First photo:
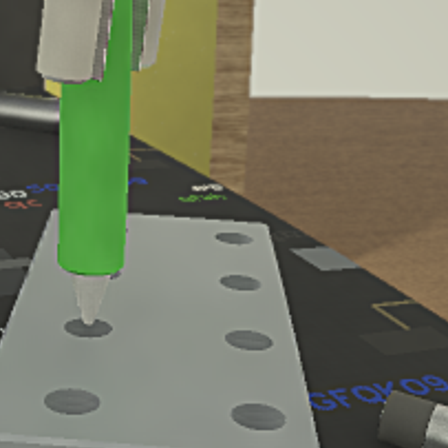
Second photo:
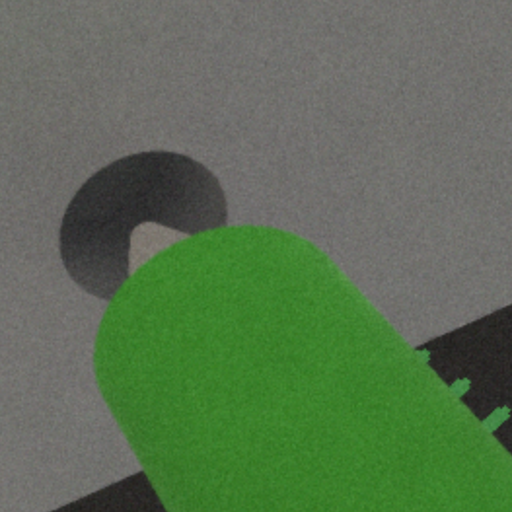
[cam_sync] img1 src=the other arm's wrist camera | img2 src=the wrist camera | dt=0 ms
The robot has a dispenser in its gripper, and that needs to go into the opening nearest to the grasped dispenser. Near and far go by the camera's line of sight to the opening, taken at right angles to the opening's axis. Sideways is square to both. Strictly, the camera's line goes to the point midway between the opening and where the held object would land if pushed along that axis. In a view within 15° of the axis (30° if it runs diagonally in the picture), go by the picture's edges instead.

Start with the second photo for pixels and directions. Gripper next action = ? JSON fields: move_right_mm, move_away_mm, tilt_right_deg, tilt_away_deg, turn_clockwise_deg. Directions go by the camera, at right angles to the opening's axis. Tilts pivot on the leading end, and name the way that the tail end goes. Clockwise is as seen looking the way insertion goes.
{"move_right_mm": 0.1, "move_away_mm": 0.1, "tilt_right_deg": 1, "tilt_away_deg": 0, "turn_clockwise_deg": 0}
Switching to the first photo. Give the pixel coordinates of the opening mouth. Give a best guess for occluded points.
(88, 327)
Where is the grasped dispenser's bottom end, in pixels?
(88, 322)
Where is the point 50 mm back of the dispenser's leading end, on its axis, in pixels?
(94, 130)
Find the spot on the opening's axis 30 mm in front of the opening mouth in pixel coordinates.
(91, 215)
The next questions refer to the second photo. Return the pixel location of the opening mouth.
(143, 229)
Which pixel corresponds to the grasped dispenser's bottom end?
(146, 236)
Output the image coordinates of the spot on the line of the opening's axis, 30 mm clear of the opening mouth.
(302, 437)
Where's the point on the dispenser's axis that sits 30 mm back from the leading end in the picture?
(301, 451)
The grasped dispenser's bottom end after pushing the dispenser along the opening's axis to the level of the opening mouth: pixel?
(140, 229)
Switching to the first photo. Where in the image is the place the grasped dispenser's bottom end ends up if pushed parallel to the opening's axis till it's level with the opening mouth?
(88, 327)
